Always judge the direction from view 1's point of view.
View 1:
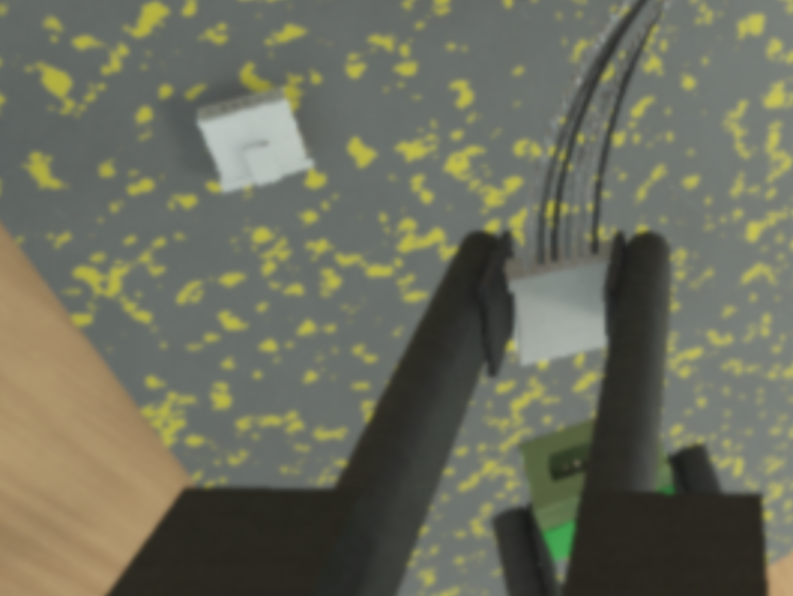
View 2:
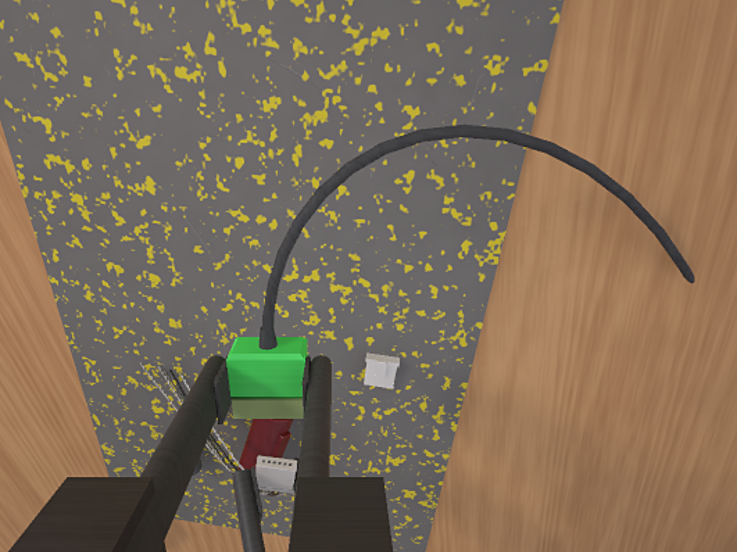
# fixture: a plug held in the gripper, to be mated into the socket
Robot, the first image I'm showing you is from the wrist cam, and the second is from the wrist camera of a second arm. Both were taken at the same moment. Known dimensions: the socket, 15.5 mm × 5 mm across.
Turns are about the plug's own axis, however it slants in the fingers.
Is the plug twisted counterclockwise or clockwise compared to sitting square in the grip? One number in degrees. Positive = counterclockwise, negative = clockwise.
+21
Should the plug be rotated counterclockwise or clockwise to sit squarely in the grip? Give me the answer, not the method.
clockwise
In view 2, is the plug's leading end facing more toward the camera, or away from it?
toward
